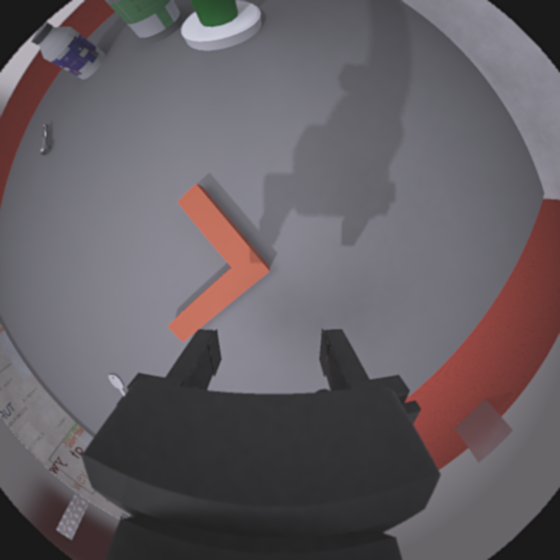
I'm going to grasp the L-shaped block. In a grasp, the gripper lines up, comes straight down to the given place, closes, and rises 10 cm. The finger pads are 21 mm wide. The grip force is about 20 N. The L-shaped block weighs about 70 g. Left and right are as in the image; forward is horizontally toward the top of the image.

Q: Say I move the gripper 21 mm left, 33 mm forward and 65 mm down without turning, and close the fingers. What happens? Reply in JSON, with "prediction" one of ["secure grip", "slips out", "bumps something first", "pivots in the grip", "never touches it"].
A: {"prediction": "never touches it"}
